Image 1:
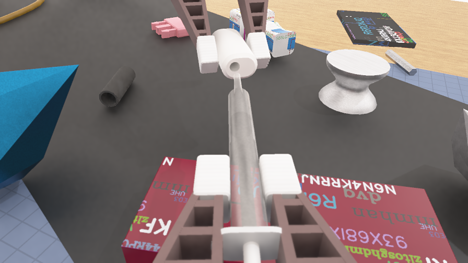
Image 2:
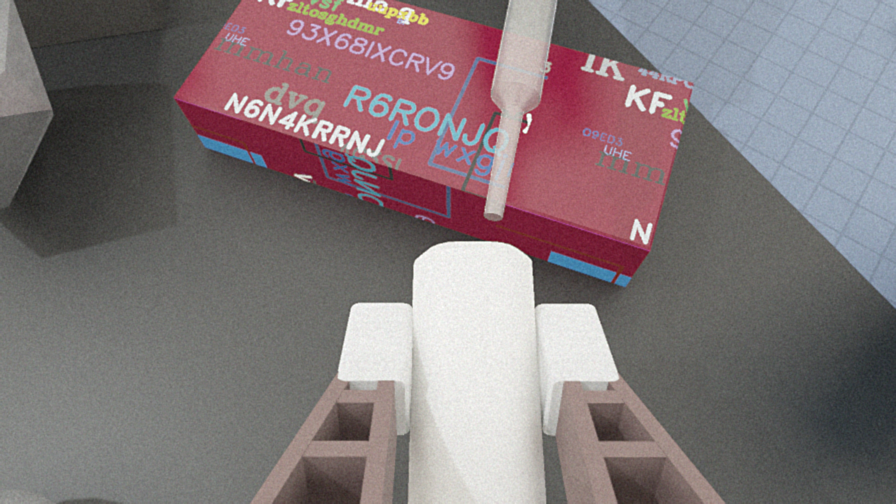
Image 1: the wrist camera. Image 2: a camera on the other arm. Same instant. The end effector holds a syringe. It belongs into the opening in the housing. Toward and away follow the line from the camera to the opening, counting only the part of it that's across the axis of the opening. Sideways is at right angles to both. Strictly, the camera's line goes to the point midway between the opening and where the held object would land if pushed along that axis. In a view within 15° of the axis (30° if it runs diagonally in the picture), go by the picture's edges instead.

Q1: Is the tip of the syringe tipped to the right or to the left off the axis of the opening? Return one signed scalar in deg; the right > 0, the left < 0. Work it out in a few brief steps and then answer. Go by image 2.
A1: Tip at [493, 216]
30 mm back along its center line: [520, 71]
If it were straight, that would be at [488, 76]
The difference has a component of 31.7 px to the right
At about 5.35 px/mm, that's 31.7 / 5.35 = 5.9 mm
Its tail end leans asin(5.9 / 30) = 11° that way, so its tip points to the left
Answer: -11
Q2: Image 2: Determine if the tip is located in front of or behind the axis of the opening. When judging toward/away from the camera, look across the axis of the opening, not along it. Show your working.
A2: Image 2: tip at [493, 216], opening at [491, 254]
Image 1: tip at [236, 75], opening at [234, 66]
Let g be the gap along the axis, d the offset away from image 2's camera, and s the offset to the right in image 2
s ≈ 0.4 mm
In image 2 it looks 6.3 mm out along the axis: 0.91 g - 0.41 d = 6.3
In image 1 it looks 4.2 mm out along the axis: 0.47 g + 0.76 d - 0.45 s = 4.2
Solving: g = 7.4 mm, d = 1.2 mm
Answer: behind
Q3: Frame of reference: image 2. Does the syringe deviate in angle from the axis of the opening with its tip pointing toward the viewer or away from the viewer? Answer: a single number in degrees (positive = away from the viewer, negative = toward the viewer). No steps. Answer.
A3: 3
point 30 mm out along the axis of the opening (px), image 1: [249, 96]
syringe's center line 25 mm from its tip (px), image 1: [238, 98]
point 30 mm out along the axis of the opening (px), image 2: [486, 104]
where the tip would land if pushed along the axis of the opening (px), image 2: [494, 257]
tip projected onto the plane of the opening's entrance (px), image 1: [233, 69]
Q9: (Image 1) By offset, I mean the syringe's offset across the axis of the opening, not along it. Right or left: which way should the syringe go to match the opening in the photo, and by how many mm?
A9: Right, 1.0 mm
